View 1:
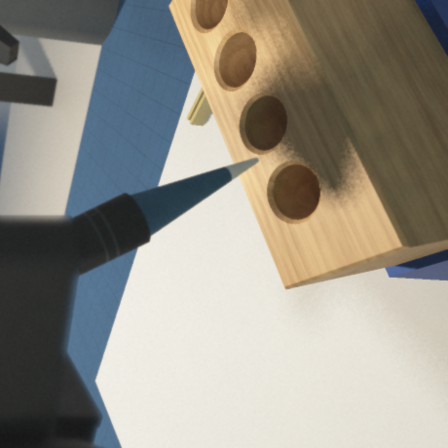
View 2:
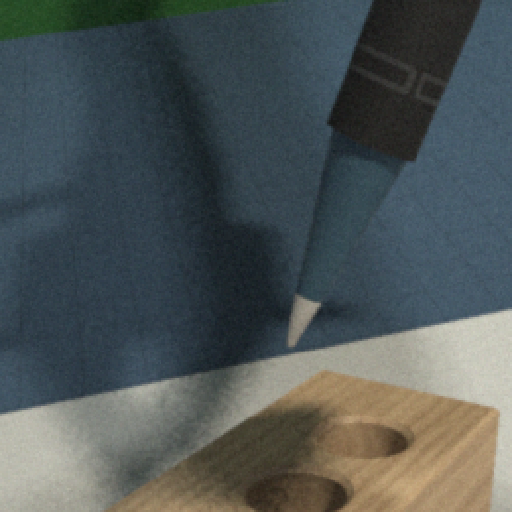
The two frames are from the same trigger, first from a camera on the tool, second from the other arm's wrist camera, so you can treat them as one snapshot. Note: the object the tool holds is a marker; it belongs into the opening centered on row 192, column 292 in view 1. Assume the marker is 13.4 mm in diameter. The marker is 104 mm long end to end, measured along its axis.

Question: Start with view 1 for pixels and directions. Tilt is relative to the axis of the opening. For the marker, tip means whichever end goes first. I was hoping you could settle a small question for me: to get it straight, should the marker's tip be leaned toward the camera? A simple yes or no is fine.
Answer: No

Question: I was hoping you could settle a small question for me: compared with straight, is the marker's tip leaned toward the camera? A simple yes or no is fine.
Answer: Yes

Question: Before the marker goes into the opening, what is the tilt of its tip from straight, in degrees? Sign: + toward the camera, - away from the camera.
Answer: +13°

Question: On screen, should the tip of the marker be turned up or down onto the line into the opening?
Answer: down

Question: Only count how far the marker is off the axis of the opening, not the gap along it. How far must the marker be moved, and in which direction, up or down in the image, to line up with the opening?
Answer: 9.5 mm down

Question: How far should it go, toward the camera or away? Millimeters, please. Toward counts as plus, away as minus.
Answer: -6.6 mm

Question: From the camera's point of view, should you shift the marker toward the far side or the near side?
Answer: The far side

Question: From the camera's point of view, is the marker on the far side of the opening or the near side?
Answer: The near side
